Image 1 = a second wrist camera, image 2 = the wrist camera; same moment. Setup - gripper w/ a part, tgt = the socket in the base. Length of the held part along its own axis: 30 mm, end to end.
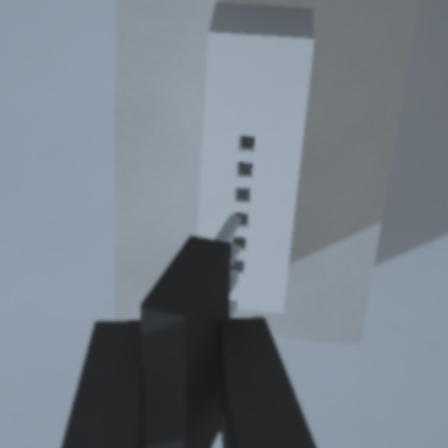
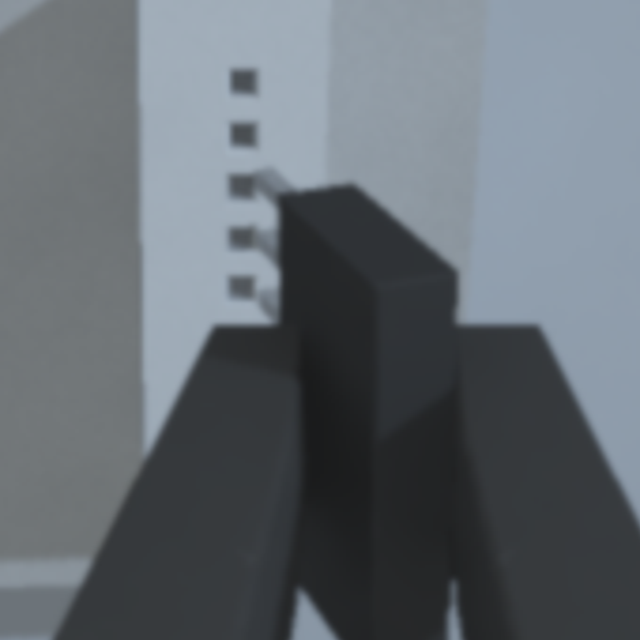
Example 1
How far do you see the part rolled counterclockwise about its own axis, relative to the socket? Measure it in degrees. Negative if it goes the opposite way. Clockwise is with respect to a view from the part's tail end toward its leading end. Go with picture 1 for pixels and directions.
+2
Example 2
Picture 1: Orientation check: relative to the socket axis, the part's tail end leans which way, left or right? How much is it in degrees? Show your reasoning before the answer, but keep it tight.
Leading end at x=233, y=290
30 mm back along its center line: x=164, y=407
If it were straight, that would be at x=220, y=418
The difference has a component of 57.0 px left
At about 7.65 px/mm, that's 57.0 / 7.65 = 7.5 mm
Its tail end leans asin(7.5 / 30) = 14° that way, so its leading end points right
Final answer: left, 14°
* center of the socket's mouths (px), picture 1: x=242, y=207
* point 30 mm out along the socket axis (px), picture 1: x=233, y=300
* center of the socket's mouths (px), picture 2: x=241, y=215
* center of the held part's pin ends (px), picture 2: x=267, y=325
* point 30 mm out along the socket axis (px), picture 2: x=268, y=342
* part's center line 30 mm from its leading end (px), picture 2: x=413, y=491
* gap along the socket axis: 27.0 mm
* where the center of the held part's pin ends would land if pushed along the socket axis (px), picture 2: x=243, y=213
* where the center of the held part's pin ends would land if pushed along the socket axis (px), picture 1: x=241, y=208
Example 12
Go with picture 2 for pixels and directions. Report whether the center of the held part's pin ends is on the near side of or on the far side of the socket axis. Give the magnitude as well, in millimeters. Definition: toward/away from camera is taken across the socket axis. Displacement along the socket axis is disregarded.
near side, 0.1 mm
